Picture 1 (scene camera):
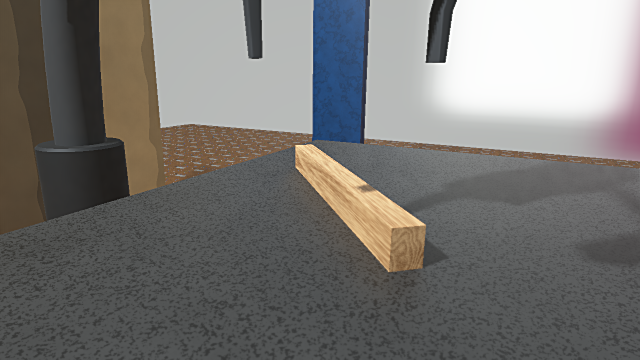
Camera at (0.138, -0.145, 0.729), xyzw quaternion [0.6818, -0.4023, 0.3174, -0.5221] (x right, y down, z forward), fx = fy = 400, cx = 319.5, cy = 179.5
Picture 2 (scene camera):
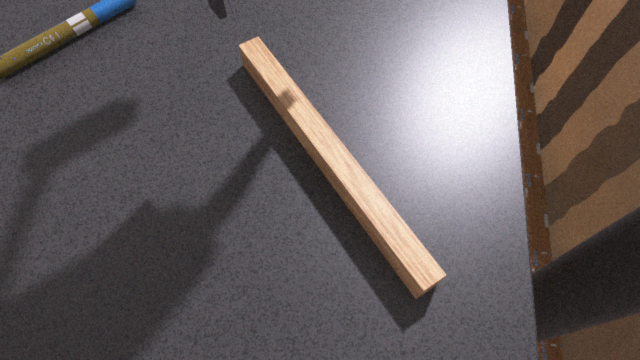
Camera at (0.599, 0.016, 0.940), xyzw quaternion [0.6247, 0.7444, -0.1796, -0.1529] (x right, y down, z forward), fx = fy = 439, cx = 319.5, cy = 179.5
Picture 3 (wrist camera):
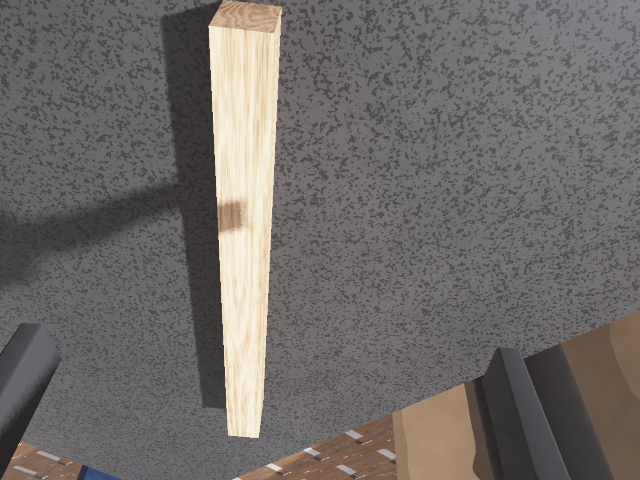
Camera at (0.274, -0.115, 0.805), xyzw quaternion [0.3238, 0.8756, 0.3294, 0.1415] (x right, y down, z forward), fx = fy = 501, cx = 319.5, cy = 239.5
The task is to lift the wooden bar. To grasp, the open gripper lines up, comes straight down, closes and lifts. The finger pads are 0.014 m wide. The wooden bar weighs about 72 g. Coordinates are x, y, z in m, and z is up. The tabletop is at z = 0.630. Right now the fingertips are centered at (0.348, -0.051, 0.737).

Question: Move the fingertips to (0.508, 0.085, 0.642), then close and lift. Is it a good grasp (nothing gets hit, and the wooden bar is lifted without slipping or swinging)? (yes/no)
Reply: yes
